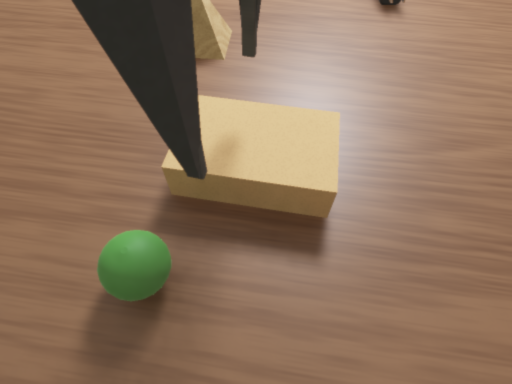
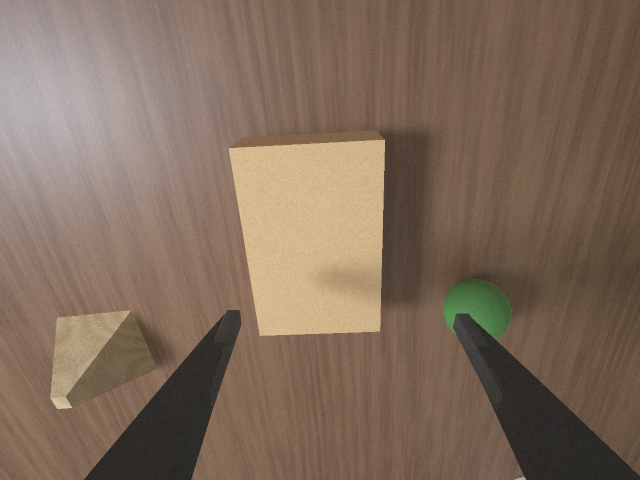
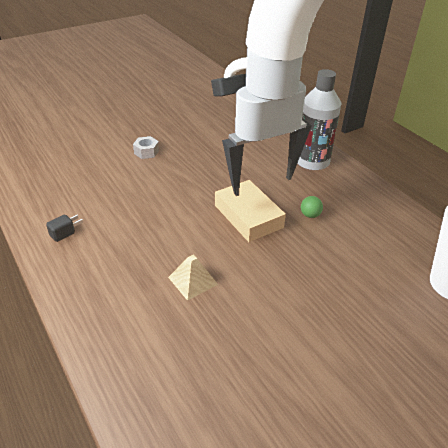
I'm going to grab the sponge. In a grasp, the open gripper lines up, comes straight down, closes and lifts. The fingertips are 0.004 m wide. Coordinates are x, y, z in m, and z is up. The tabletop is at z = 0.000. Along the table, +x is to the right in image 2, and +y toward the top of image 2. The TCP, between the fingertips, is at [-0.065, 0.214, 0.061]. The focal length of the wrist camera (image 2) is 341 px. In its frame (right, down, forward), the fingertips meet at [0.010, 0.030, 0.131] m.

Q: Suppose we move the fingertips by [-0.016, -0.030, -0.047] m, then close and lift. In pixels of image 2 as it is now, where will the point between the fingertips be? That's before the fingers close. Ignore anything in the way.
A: [311, 308]

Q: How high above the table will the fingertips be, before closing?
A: 0.014 m

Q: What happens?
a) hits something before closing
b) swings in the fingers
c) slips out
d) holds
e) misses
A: d

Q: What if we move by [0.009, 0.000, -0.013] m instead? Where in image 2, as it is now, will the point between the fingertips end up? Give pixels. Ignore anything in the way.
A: [366, 299]

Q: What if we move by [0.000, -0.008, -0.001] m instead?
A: [346, 332]
